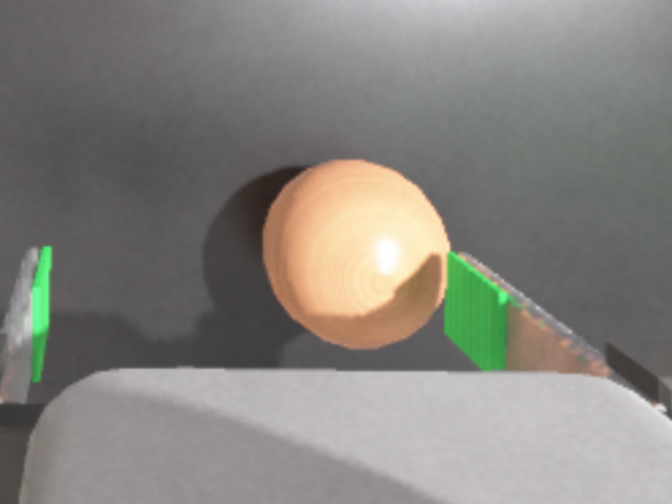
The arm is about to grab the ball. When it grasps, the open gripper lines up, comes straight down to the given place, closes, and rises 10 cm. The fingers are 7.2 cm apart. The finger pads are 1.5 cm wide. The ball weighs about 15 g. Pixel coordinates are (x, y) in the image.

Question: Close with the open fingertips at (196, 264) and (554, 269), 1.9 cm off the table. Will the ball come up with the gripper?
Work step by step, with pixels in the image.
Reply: Way in: clear.
The fingers overlap it by 1.7 cm from their tips.
Width at the pads: 3.5 cm
Once gripped, the pads press on it about 10° from head-on.
Weight: about 15 g
Center of mass: (353, 250), 0.3 cm horizontally from the middle of where it's gripped
The pads can hold that.
Answer: Yes
